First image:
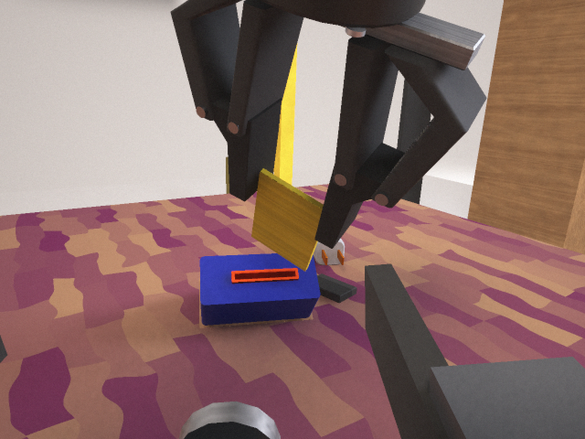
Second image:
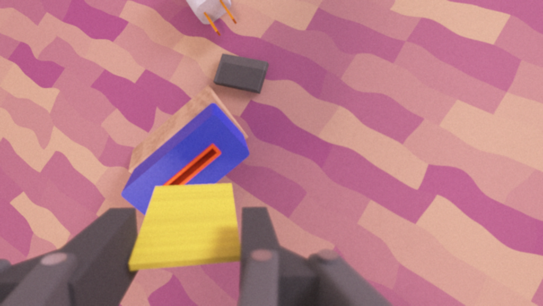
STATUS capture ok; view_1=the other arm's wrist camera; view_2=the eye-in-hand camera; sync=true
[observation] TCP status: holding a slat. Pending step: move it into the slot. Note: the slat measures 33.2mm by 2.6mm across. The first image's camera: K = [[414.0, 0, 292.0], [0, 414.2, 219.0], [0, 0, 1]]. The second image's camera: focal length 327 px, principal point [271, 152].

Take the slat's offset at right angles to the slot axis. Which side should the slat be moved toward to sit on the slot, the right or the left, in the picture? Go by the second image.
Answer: left

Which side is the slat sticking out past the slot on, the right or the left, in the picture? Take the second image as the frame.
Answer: right

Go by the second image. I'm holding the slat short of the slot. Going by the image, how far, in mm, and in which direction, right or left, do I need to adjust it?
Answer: 3 mm, left

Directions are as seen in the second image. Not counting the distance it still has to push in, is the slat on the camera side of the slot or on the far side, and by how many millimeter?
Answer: On the camera side, 3 mm.

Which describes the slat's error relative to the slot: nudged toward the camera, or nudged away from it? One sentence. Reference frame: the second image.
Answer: It's nudged toward the camera.

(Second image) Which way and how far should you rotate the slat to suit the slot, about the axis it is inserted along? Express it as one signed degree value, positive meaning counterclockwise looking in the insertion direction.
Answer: +41°
